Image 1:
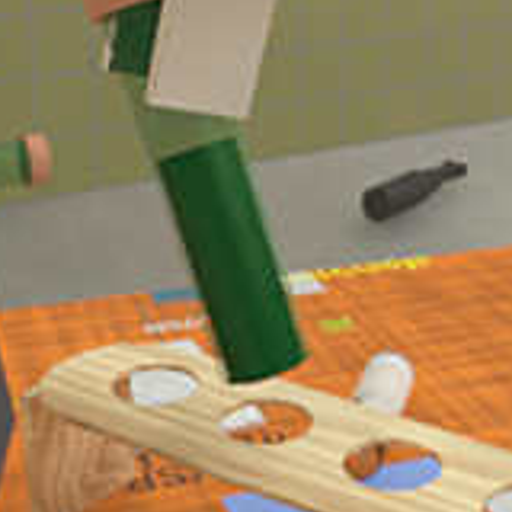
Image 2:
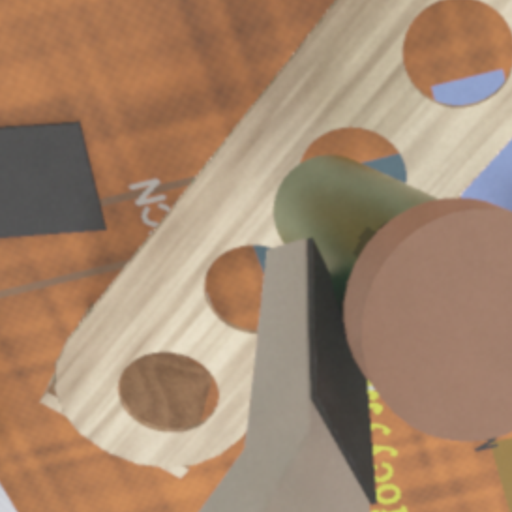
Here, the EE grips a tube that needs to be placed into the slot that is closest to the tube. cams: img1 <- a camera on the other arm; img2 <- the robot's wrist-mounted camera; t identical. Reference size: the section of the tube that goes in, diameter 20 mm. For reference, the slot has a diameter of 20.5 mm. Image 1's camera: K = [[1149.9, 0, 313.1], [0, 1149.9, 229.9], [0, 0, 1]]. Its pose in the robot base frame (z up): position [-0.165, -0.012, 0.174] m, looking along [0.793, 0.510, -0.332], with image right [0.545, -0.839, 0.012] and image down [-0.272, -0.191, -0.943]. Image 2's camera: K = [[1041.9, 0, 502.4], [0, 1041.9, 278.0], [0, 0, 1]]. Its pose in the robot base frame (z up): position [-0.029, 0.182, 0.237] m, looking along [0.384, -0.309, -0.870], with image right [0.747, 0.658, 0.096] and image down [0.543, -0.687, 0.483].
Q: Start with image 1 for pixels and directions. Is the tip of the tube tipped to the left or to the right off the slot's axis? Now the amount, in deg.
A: 18 degrees right
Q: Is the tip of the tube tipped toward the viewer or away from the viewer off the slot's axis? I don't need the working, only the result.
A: Toward
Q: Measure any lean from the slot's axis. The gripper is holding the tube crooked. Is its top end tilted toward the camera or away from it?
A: away
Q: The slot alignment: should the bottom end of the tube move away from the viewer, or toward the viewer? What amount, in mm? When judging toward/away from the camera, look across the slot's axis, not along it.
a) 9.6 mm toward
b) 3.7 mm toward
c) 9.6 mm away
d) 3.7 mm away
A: d
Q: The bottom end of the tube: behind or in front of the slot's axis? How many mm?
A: 3.7 mm in front
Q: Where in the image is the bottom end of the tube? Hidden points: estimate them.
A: [267, 369]
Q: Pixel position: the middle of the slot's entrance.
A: [265, 420]
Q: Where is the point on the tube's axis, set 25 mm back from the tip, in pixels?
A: [230, 256]
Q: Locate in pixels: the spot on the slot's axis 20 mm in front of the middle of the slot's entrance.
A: [265, 336]
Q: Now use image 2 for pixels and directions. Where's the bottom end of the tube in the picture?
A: [329, 210]
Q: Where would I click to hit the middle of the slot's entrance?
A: [352, 177]
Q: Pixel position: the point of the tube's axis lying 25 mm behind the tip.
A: [357, 231]
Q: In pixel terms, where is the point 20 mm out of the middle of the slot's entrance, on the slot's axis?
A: [349, 224]
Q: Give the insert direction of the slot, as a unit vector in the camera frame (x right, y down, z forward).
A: [-0.10, -0.48, 0.87]
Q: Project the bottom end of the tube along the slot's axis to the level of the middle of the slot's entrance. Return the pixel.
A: [333, 178]
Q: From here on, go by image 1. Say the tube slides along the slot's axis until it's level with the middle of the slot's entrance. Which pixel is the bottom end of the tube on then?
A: [267, 429]
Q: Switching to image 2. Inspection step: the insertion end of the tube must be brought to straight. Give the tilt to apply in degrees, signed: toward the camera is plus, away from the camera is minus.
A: 19°
